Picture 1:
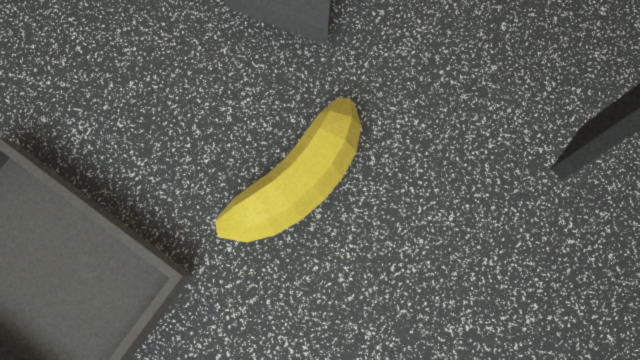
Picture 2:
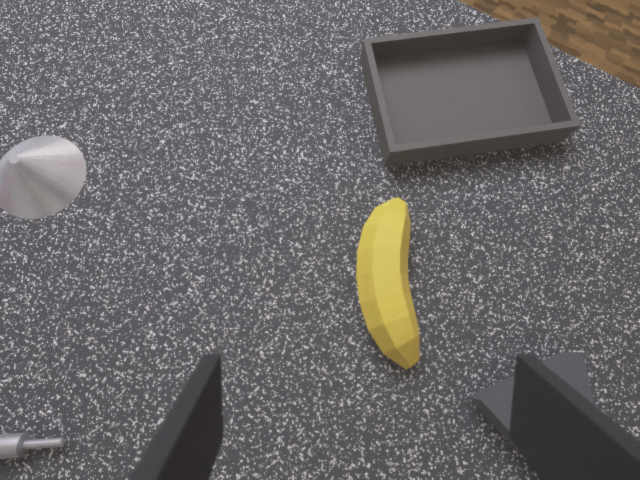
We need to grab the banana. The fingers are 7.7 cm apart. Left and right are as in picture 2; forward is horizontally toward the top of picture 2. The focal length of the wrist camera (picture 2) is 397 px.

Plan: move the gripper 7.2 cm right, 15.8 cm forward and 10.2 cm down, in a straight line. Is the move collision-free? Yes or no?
No

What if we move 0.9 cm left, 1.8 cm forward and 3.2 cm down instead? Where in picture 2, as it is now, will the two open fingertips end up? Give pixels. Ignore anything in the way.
[220, 331] and [436, 332]

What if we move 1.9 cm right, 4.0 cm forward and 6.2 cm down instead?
[303, 284] and [475, 285]

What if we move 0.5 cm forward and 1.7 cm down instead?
[235, 371] and [482, 371]

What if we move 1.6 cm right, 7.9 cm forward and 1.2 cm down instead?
[292, 149] and [510, 151]
